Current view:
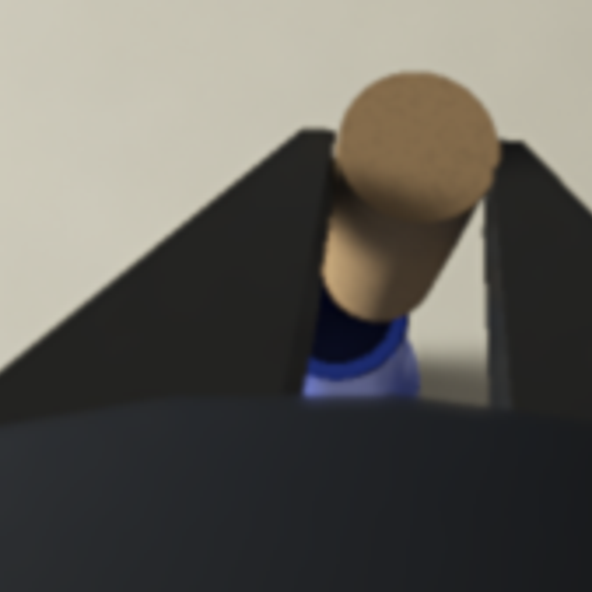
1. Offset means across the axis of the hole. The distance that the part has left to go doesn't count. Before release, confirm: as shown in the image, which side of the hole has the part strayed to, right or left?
Right
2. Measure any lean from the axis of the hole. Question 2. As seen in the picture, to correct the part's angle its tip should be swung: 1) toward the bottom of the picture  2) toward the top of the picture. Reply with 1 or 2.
2
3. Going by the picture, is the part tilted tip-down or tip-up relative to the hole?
tip-down
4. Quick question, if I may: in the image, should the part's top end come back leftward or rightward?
It should come back 5° leftward.
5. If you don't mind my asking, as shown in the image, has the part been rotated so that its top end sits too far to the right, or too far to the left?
Its top end sits 5° too far to the right.
